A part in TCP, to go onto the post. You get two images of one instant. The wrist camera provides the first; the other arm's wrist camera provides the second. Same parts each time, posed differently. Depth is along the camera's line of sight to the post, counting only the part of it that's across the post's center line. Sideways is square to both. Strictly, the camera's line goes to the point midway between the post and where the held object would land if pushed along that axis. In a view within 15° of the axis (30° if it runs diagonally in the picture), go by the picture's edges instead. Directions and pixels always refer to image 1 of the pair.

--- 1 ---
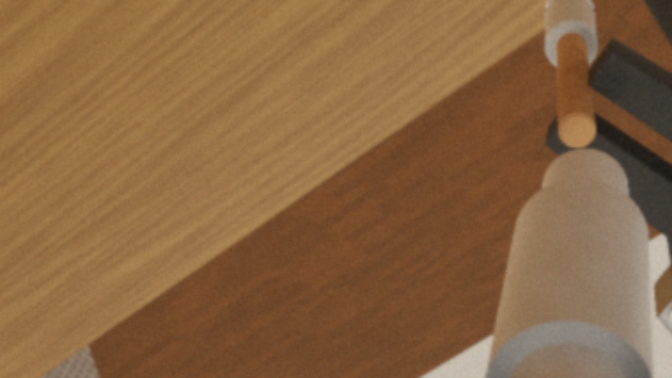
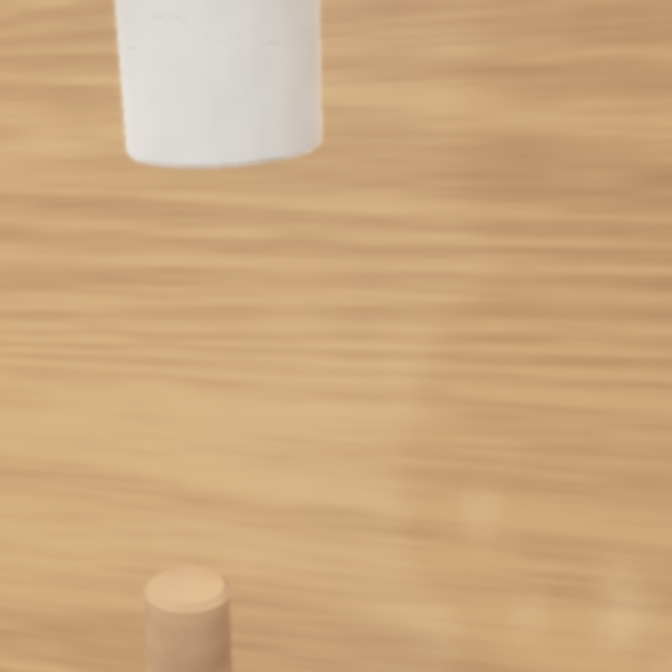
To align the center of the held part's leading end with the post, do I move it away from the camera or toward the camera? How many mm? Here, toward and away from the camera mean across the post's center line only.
Away, 3 mm
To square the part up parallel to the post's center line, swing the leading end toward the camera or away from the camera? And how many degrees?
0 degrees
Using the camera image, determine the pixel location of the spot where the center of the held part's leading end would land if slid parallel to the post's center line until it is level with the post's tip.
x=579, y=113

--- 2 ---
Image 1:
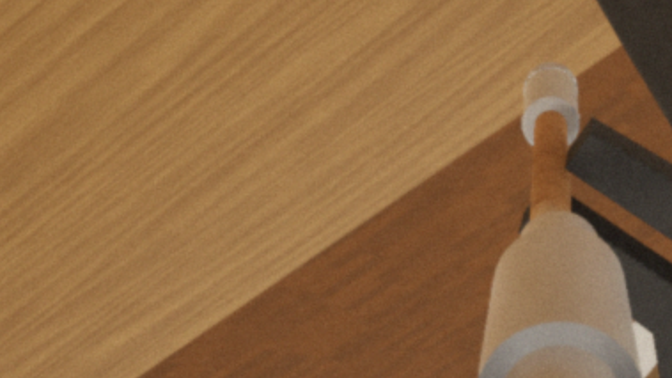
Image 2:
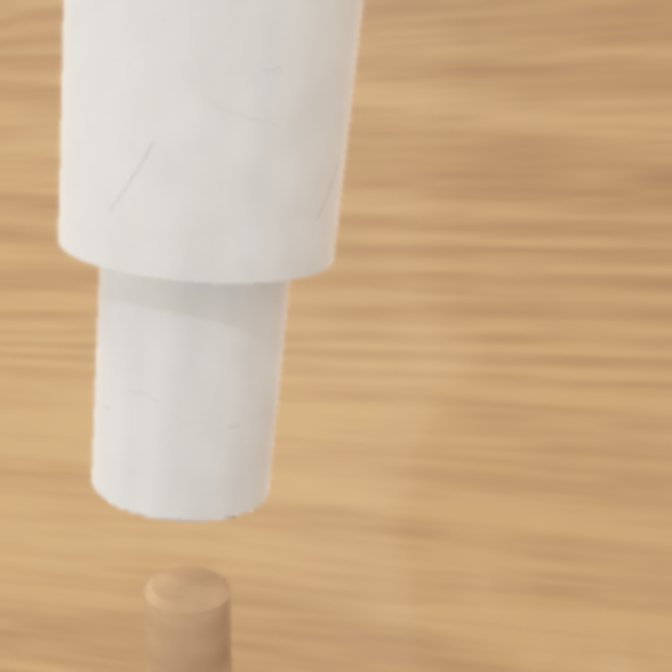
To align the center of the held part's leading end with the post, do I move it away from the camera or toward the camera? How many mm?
Toward, 1 mm
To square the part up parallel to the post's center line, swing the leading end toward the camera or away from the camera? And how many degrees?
Toward, 6 degrees
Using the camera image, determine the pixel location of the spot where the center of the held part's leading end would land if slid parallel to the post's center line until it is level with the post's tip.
x=558, y=227

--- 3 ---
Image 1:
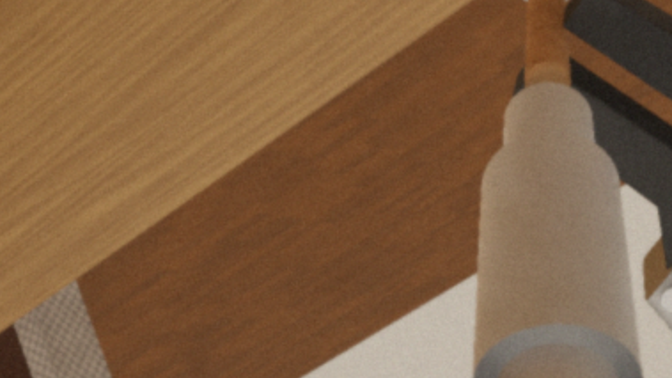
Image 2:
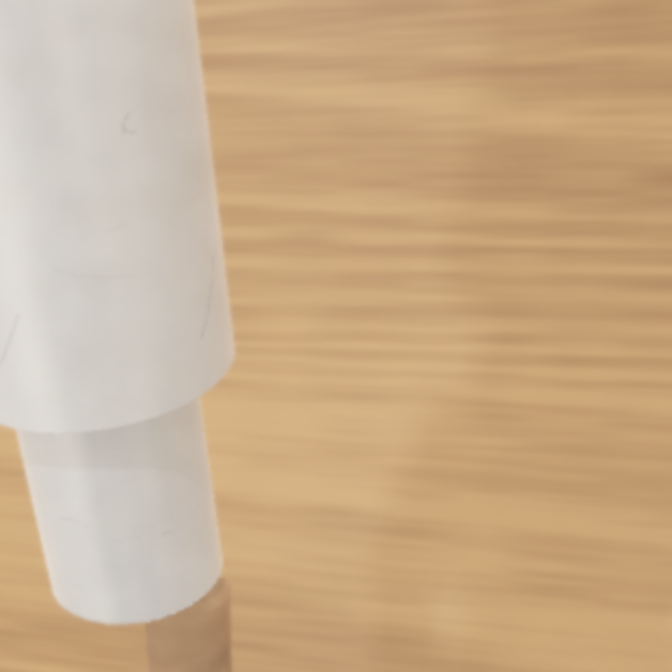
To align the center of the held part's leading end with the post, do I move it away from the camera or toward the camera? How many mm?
Toward, 4 mm
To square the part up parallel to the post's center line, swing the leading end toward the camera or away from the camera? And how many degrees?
Away, 8 degrees
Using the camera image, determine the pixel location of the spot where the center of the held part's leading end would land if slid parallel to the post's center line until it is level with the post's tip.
x=548, y=113

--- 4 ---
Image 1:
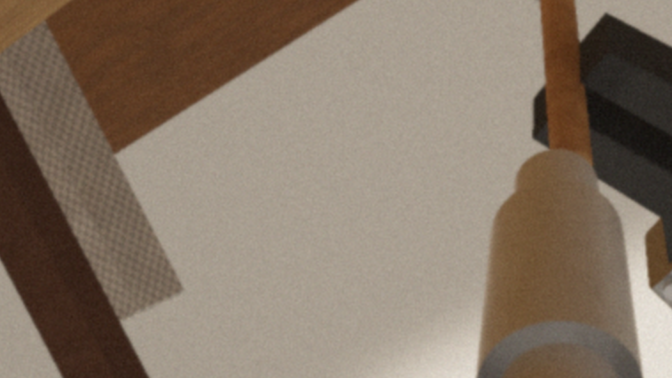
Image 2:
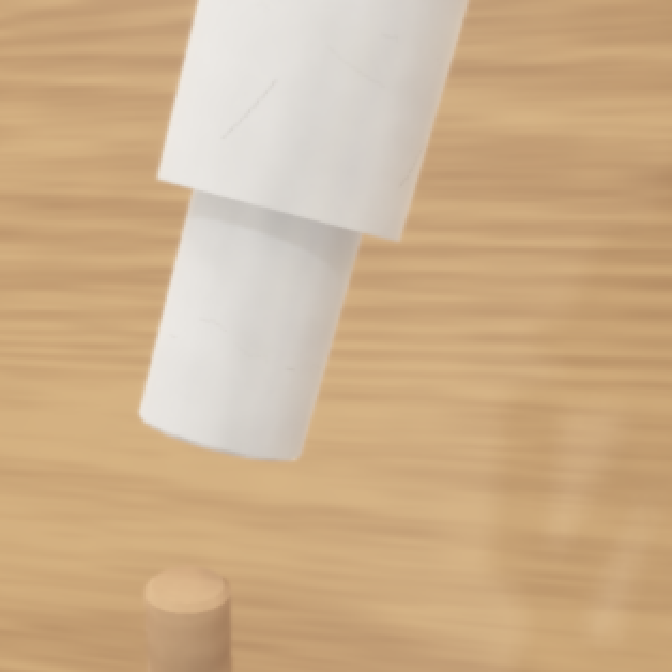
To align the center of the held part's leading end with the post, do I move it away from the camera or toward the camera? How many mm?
Away, 5 mm
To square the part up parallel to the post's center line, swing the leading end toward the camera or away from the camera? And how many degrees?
Toward, 20 degrees
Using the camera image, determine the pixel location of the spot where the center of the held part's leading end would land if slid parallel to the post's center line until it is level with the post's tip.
x=553, y=143

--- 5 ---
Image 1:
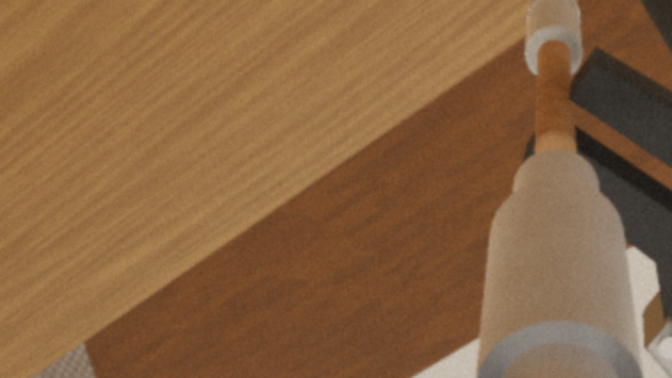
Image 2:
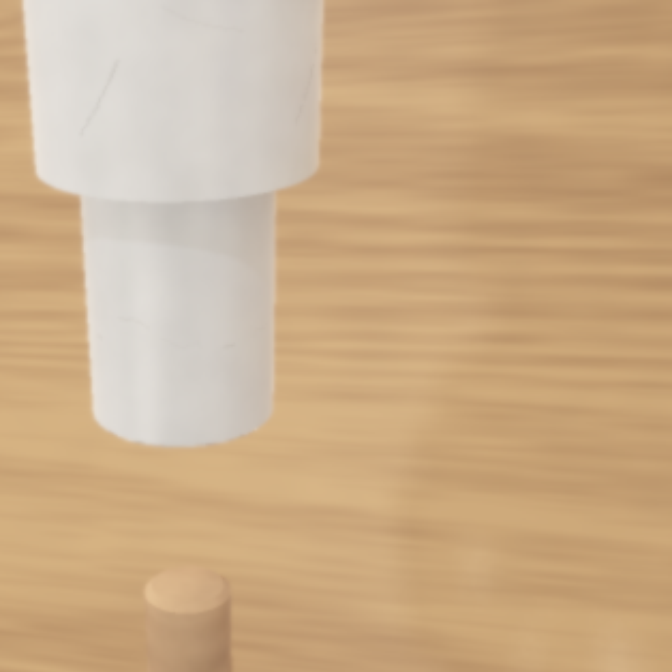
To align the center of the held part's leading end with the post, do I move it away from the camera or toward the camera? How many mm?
0 mm
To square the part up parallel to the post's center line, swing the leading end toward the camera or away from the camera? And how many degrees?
0 degrees
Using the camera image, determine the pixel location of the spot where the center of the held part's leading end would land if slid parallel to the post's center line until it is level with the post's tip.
x=555, y=151

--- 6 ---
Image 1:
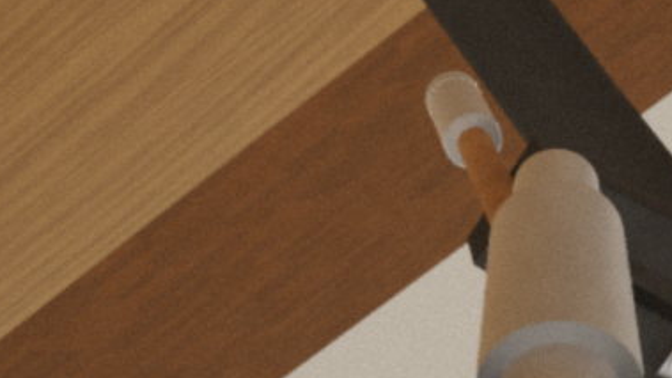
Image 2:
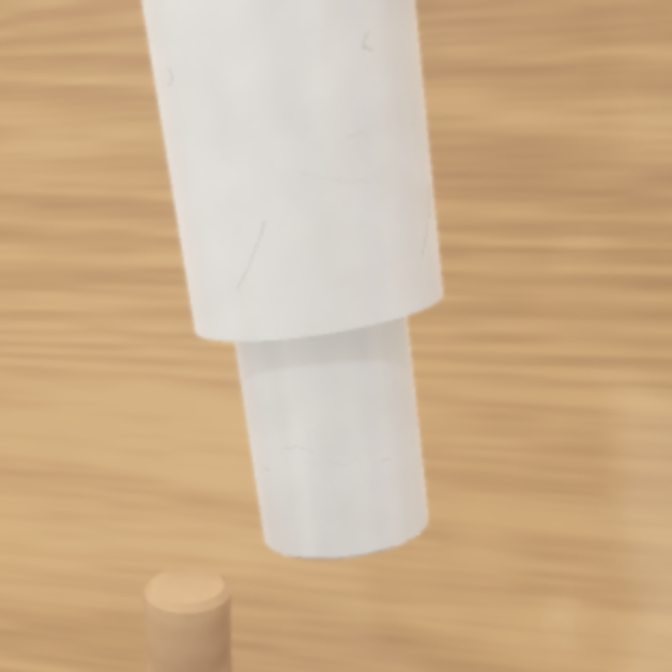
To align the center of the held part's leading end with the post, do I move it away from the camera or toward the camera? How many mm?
Away, 9 mm
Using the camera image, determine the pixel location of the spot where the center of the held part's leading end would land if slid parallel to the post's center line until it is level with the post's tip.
x=552, y=181
